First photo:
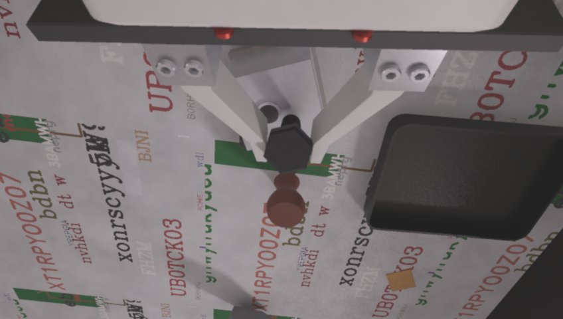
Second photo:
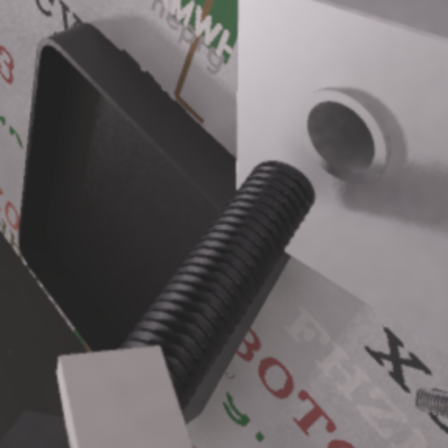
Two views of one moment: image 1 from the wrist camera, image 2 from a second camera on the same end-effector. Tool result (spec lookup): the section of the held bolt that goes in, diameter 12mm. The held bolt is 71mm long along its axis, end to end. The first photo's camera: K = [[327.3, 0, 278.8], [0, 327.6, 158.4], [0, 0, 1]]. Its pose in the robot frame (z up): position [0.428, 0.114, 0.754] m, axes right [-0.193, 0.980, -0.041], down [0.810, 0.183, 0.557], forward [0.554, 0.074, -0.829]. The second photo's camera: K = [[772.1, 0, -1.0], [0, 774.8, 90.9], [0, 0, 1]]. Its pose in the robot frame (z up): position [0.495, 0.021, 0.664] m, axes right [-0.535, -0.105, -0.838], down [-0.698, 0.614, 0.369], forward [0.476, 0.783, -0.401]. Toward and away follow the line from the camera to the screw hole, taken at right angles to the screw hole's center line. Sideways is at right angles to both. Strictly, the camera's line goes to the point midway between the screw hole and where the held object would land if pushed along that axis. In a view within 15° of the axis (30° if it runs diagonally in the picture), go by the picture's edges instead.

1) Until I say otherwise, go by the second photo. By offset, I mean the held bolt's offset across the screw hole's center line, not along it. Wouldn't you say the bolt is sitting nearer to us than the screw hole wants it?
No
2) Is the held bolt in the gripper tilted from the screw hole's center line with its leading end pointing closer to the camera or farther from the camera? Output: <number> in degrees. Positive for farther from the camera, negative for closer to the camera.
8.7
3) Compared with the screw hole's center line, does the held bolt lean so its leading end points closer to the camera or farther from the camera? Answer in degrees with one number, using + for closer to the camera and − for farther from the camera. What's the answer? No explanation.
-8.7
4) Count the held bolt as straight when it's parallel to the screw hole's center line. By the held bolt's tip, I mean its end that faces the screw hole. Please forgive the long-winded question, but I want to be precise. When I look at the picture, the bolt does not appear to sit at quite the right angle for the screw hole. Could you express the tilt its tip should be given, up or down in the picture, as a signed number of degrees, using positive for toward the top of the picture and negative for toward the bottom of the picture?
-16.3°
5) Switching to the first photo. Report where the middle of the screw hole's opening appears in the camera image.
(268, 114)
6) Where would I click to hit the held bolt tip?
(291, 123)
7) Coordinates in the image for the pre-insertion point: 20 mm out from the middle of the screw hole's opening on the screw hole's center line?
(266, 129)
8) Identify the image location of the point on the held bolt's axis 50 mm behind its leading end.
(289, 140)
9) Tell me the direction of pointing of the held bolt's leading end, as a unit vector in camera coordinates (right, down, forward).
[0.05, -0.27, 0.96]
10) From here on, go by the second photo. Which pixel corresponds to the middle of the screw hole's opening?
(339, 137)
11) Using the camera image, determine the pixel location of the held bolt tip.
(283, 186)
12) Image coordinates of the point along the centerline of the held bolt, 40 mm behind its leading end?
(171, 348)
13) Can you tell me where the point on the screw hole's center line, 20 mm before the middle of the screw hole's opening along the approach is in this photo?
(252, 189)
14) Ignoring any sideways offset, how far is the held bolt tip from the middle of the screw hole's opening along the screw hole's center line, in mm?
3.4 mm
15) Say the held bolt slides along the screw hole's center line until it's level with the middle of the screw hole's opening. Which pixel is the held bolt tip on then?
(296, 178)
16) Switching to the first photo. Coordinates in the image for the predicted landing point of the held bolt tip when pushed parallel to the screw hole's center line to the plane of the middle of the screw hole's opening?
(291, 120)
